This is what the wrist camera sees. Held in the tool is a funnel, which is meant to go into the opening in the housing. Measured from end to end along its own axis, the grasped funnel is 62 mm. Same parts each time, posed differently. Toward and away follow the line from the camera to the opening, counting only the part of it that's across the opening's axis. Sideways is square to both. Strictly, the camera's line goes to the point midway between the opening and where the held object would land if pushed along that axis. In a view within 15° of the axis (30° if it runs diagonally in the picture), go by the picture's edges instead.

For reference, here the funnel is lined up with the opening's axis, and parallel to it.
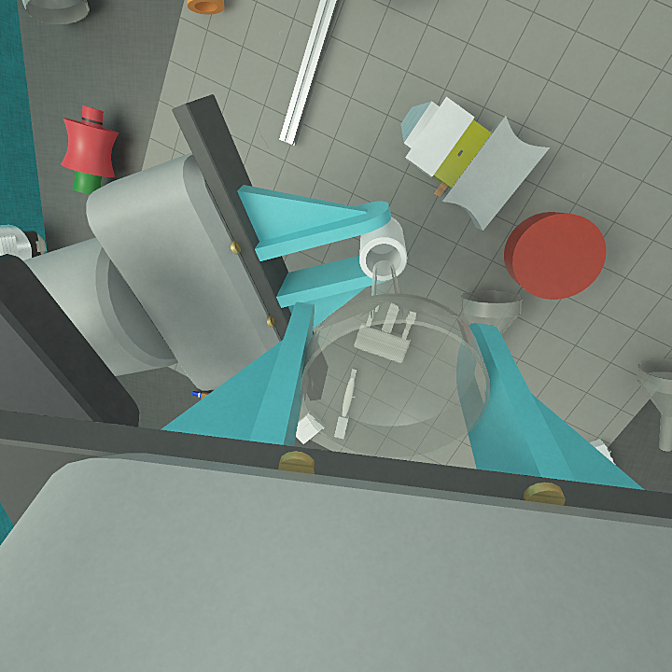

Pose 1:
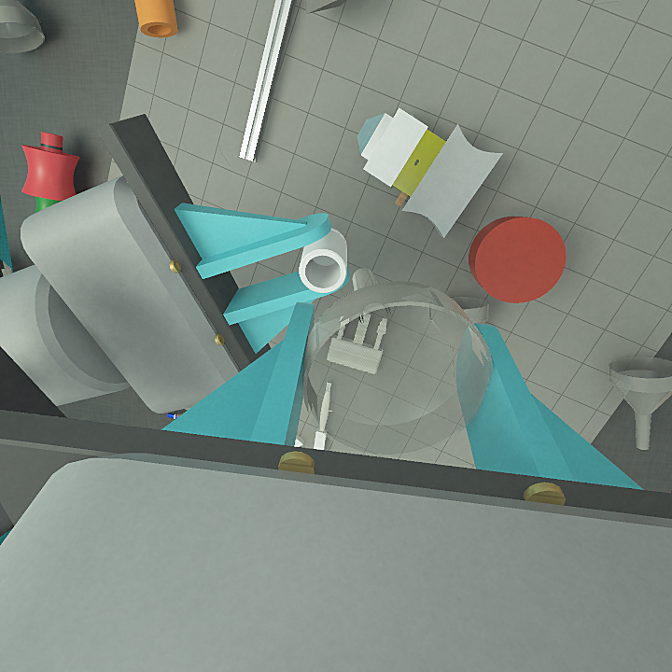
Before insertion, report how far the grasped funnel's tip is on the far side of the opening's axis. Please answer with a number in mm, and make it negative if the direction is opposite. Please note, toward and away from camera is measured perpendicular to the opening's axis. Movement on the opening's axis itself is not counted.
0.7
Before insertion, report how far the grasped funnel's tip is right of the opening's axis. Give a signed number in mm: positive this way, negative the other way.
13.8
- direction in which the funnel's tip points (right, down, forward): [-0.04, -0.49, 0.87]

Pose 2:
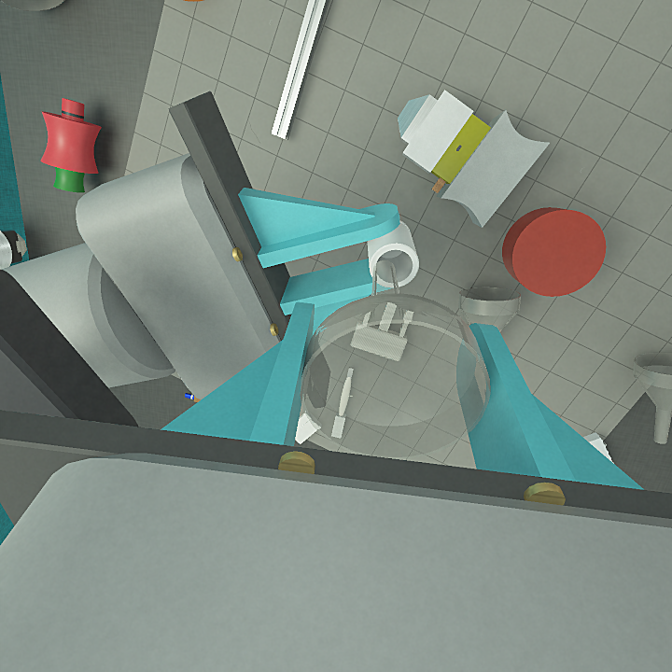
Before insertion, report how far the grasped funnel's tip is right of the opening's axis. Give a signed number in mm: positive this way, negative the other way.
-3.5
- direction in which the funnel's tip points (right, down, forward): [0.08, -0.56, 0.82]

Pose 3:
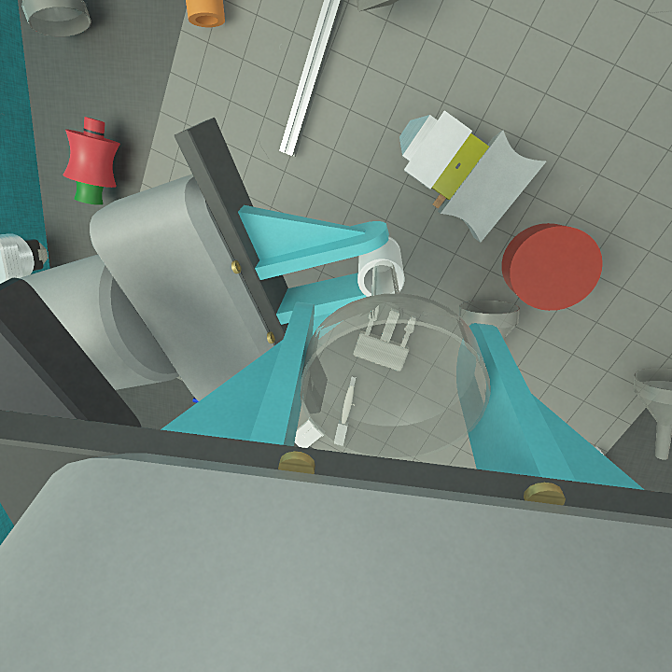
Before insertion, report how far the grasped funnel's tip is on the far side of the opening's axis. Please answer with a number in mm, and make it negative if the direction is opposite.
-7.2
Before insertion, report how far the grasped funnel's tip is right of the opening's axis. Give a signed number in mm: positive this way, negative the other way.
1.2
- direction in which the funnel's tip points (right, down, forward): [0.08, -0.56, 0.82]

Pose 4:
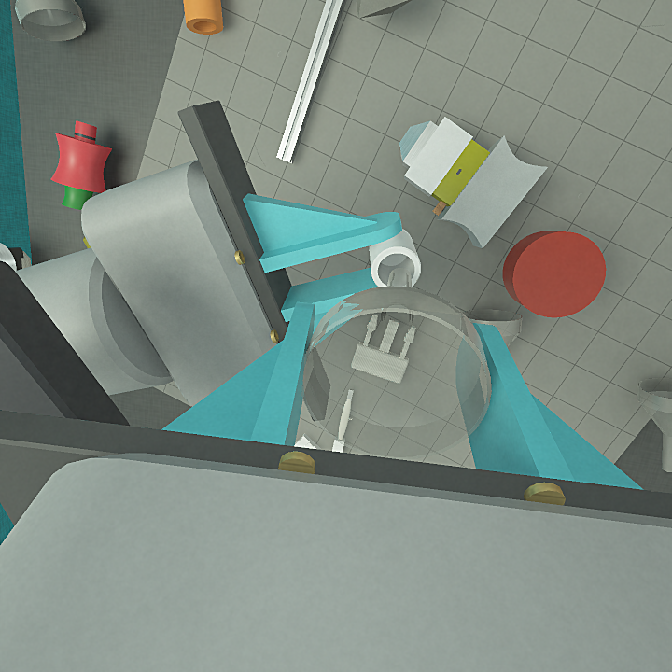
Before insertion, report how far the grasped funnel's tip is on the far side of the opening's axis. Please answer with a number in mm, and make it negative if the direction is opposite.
2.6
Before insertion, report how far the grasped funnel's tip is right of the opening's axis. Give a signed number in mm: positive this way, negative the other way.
0.7
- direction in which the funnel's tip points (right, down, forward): [0.18, -0.50, 0.85]

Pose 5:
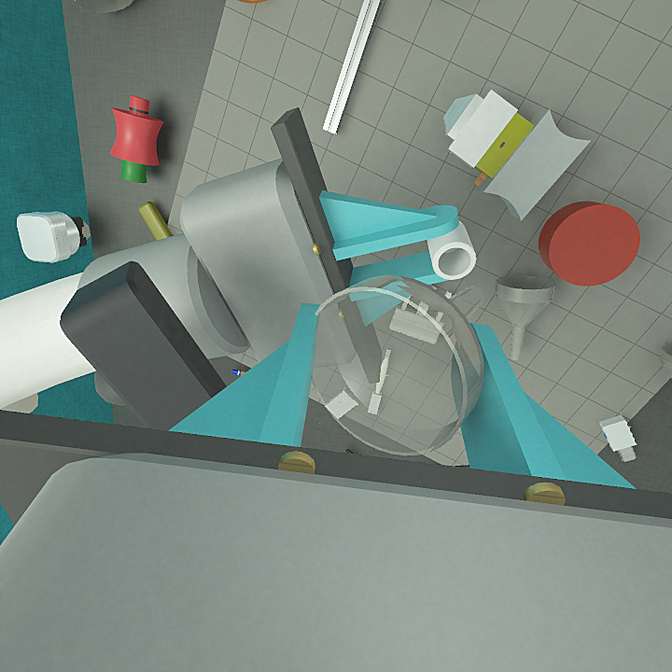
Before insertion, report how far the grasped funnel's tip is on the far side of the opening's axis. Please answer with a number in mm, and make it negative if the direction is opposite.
-3.4
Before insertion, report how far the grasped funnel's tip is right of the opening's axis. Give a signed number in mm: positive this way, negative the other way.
2.4
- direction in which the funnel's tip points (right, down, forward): [0.59, -0.34, 0.73]

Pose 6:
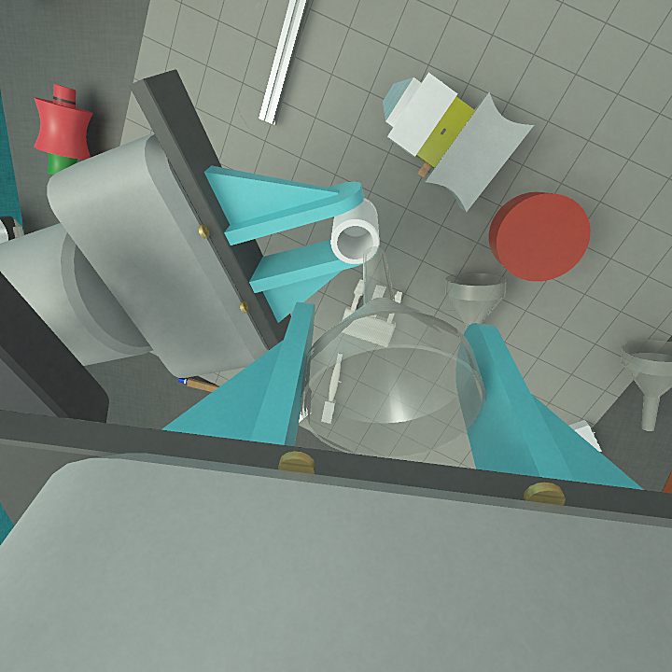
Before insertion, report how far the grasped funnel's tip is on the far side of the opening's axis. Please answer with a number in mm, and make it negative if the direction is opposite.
1.5
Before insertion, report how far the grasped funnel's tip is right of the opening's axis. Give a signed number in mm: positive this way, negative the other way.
6.2
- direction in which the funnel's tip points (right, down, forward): [0.02, -0.68, 0.73]

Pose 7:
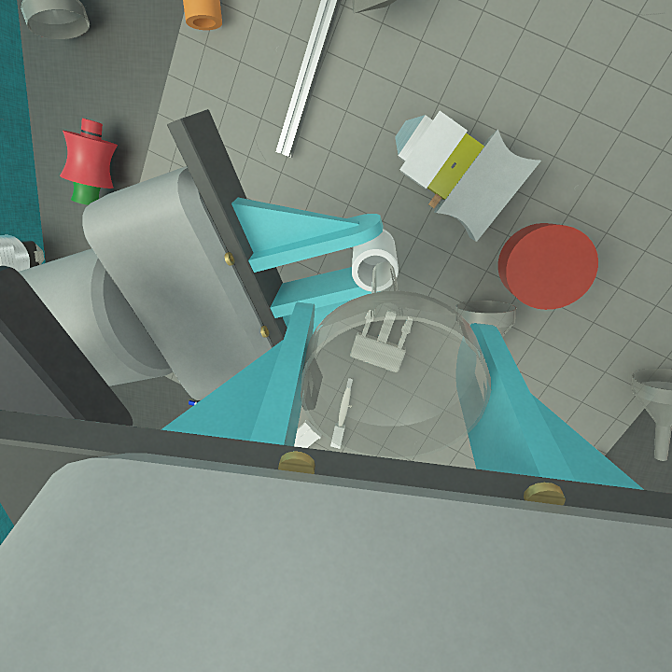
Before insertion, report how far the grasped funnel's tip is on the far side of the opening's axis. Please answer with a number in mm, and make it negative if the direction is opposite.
-3.0
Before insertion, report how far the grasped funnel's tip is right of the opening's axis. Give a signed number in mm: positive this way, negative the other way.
2.9
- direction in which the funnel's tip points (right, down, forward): [0.08, -0.55, 0.83]
